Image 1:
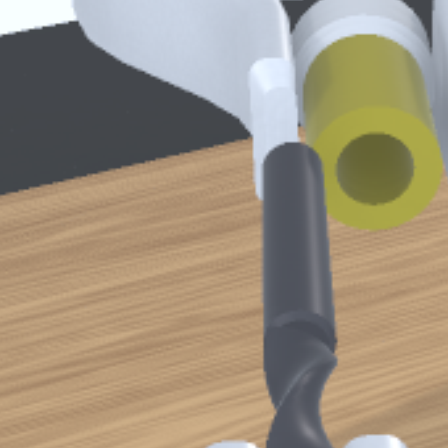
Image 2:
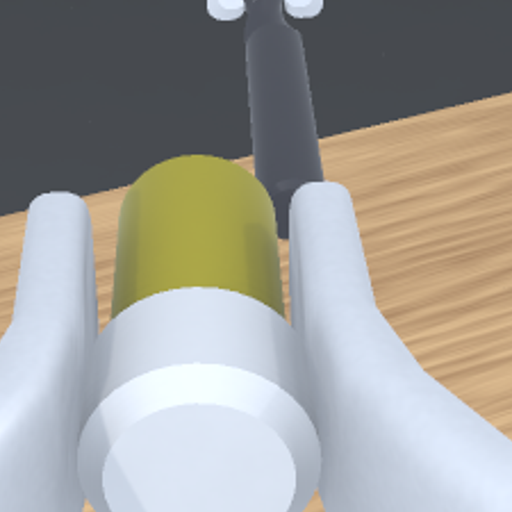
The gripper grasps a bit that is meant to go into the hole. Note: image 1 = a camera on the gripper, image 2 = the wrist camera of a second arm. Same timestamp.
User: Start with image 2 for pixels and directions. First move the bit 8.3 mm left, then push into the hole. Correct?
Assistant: Yes. It's already straight, so go ahead.
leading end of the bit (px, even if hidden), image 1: (292, 167)
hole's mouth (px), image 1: (375, 169)
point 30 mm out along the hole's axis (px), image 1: (396, 311)
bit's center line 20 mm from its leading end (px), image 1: (296, 259)
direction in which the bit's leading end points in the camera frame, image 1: [-0.02, -0.51, 0.86]
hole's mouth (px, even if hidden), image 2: (197, 224)
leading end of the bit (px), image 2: (293, 213)
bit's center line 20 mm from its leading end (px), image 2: (281, 111)
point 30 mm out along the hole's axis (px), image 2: (195, 77)
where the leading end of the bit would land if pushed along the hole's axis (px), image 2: (293, 214)
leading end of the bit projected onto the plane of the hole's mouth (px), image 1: (292, 166)
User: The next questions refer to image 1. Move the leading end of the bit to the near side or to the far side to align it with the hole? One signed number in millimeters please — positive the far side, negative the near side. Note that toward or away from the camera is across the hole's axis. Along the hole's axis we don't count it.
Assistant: 1.2
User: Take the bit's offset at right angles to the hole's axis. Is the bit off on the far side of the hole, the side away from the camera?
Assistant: No
